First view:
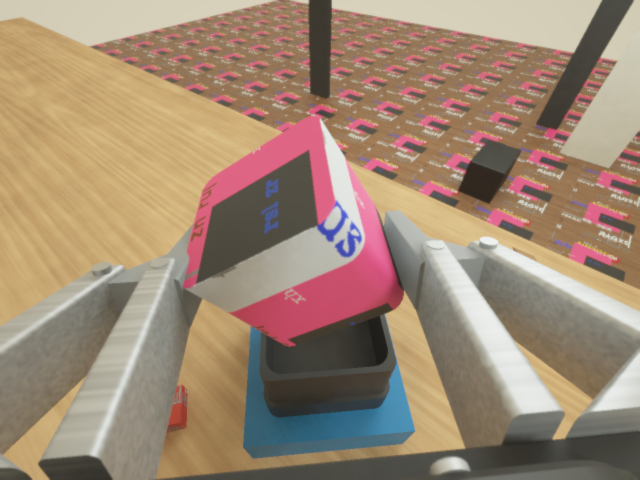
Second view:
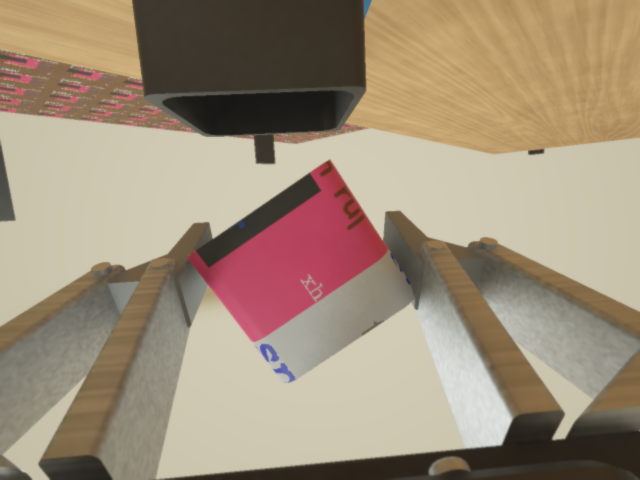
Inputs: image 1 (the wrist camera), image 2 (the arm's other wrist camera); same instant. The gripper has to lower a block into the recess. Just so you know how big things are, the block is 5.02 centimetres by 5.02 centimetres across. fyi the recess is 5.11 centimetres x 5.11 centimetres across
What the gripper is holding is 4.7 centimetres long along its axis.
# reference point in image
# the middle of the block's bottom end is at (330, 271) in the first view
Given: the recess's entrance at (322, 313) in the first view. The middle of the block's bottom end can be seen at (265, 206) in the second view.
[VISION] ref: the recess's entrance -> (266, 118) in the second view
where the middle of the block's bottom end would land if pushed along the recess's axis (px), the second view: (258, 120)
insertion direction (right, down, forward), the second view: [-0.06, -0.99, -0.14]
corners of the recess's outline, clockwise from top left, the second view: (151, 97), (358, 89), (334, 130), (209, 136)
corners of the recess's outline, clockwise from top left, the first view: (267, 272), (367, 265), (391, 364), (265, 375)
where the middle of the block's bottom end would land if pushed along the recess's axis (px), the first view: (329, 308)
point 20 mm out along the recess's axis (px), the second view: (271, 179)
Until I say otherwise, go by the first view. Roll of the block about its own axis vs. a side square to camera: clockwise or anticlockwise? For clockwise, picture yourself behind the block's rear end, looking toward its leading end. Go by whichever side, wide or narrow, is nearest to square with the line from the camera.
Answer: clockwise
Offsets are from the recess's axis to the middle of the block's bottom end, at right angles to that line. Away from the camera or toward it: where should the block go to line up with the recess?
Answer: Toward it
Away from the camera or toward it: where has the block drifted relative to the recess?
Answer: Away from it
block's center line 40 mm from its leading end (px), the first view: (268, 208)
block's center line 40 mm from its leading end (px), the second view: (328, 297)
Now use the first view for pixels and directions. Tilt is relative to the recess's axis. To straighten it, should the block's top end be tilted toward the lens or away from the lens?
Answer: Away from the lens, 4.6 degrees.
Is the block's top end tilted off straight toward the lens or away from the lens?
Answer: Toward the lens, 4.6 degrees.
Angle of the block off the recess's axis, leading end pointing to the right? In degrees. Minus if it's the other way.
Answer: +30.5
